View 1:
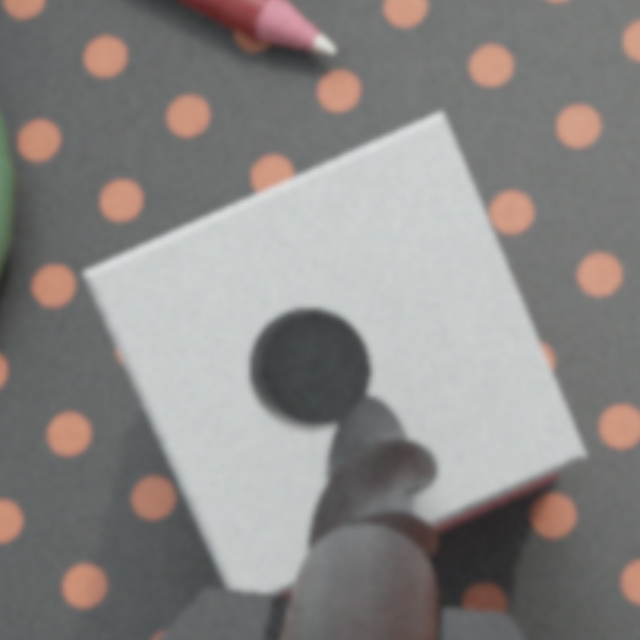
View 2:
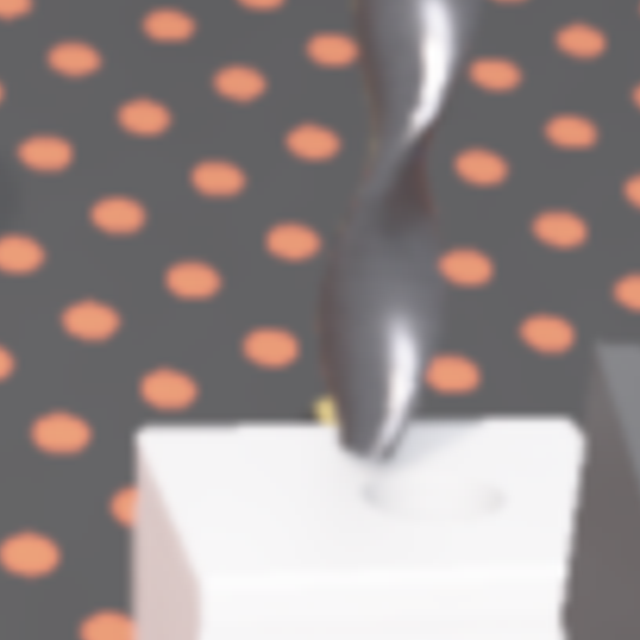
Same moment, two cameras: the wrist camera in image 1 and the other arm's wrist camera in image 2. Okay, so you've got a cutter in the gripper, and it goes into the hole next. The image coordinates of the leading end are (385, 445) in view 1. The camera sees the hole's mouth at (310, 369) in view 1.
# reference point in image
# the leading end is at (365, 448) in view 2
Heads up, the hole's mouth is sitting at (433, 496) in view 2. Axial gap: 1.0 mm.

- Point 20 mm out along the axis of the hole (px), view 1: (303, 370)
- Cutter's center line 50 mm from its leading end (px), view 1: (368, 576)
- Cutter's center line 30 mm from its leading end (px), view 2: (404, 107)
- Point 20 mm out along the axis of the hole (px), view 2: (444, 272)
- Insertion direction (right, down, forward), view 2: [-0.04, 0.93, 0.36]
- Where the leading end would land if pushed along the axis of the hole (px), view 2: (365, 458)
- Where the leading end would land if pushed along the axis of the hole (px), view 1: (385, 445)

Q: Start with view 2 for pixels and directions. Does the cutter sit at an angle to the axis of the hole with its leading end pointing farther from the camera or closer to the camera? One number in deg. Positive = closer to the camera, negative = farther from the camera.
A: 9

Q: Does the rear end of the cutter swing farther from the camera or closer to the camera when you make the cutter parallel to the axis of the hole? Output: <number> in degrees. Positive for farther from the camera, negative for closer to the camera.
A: -9

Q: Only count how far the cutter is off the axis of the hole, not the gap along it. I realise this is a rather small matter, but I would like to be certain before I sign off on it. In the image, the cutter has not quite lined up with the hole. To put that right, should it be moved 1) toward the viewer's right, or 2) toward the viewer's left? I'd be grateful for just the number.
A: 1

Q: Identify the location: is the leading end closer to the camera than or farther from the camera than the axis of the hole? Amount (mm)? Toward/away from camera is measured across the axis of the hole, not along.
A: Farther, 8.9 mm

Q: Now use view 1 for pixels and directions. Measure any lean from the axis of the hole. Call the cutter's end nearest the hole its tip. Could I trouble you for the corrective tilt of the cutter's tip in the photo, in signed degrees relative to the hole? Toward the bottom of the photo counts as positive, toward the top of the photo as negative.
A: +10°
